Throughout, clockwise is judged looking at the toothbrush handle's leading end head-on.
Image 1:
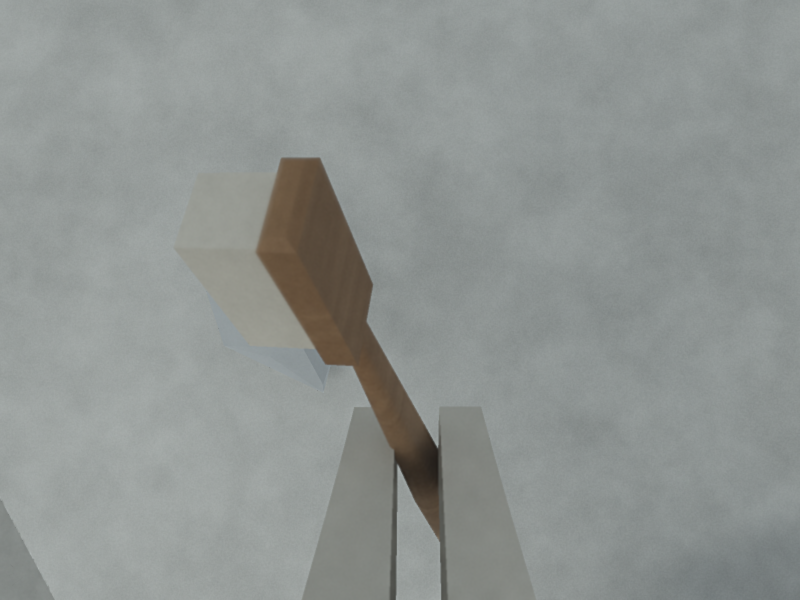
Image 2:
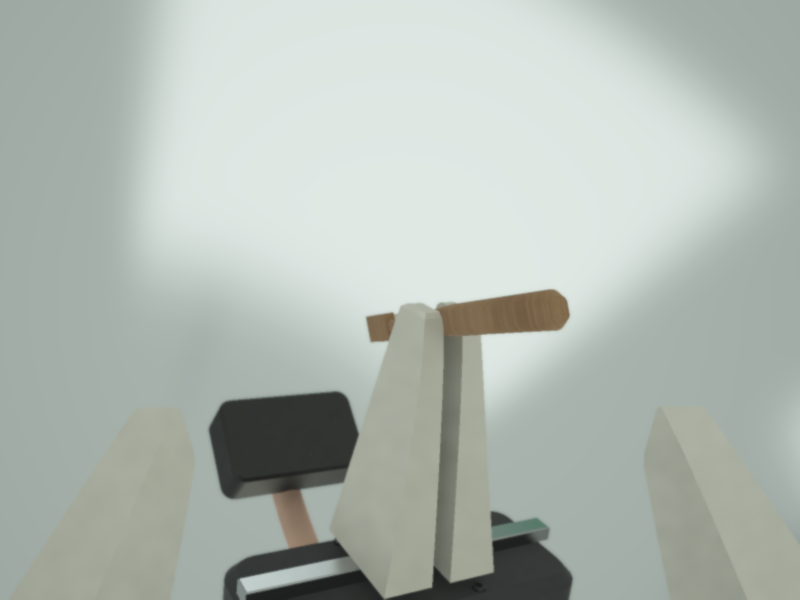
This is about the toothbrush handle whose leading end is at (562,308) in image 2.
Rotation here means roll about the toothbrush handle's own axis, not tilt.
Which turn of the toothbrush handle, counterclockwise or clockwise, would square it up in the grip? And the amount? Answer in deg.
Clockwise, 8 deg
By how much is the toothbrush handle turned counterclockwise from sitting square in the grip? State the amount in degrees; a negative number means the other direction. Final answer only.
8
